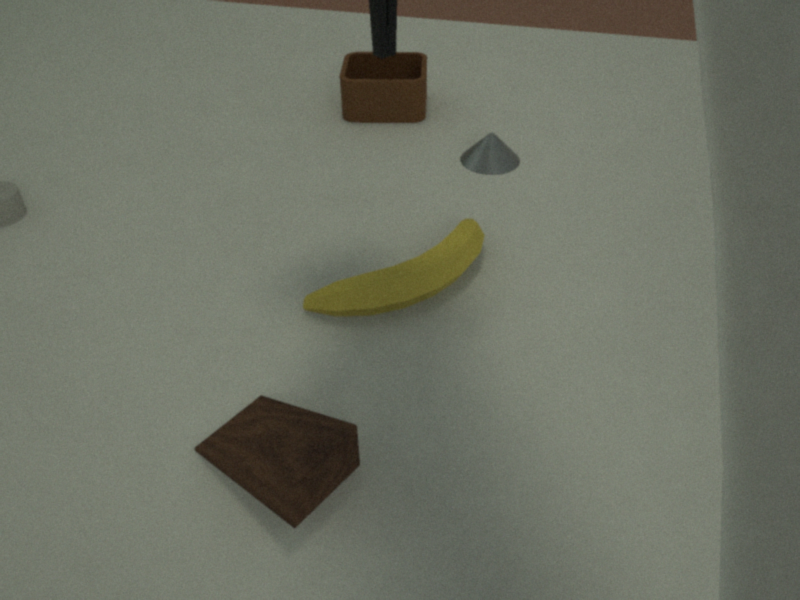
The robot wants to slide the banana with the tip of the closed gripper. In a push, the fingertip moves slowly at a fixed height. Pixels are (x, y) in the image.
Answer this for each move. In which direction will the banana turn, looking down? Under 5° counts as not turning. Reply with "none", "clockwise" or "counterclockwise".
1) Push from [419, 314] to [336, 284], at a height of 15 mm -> clockwise
